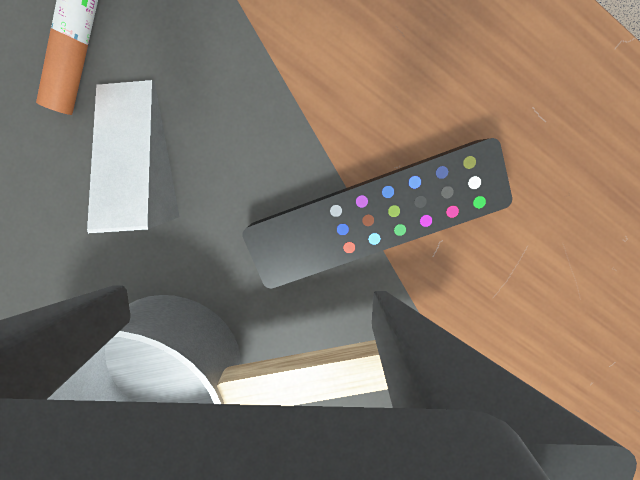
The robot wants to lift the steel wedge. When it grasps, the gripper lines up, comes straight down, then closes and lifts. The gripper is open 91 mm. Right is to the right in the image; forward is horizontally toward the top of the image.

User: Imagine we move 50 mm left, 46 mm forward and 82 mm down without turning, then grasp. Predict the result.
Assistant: A finger hits the steel wedge on the way in.

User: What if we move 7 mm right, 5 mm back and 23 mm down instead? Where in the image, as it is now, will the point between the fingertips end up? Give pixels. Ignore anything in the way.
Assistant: (278, 292)

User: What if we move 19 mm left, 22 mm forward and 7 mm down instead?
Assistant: (201, 244)

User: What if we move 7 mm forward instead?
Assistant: (249, 288)

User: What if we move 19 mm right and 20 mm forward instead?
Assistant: (299, 255)

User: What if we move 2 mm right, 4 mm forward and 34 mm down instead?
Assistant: (270, 265)

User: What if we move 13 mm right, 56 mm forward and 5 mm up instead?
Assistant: (278, 150)

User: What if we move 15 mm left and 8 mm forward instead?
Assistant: (208, 286)
